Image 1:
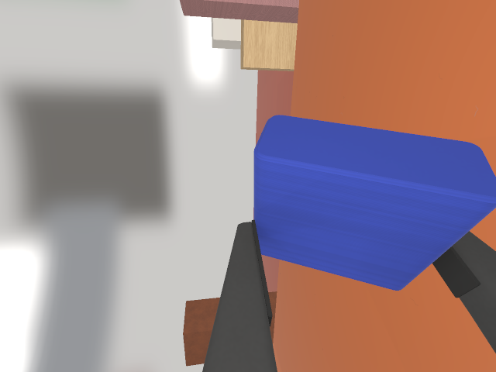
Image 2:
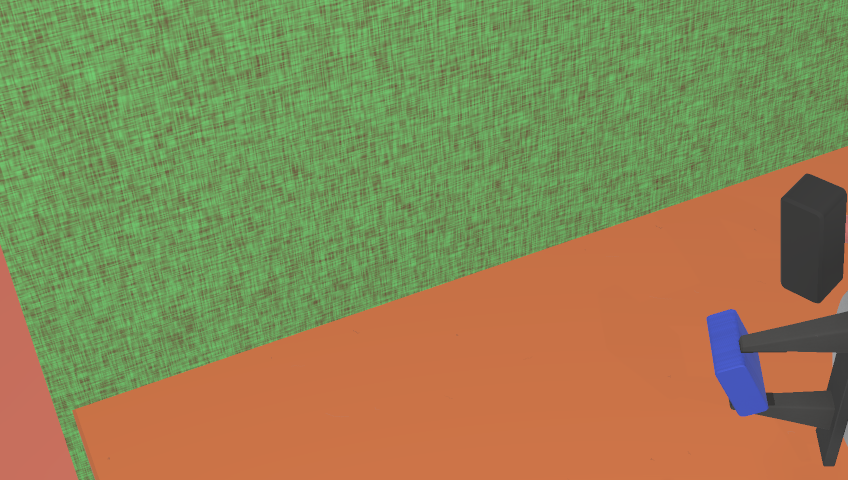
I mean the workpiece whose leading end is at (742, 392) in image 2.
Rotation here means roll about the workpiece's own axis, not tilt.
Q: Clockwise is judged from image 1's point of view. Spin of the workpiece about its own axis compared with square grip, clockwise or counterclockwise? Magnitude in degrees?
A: Clockwise, 25°

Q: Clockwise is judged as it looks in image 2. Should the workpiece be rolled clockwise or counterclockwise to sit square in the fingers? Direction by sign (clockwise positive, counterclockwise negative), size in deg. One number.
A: +25

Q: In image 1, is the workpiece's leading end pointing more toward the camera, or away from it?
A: Away
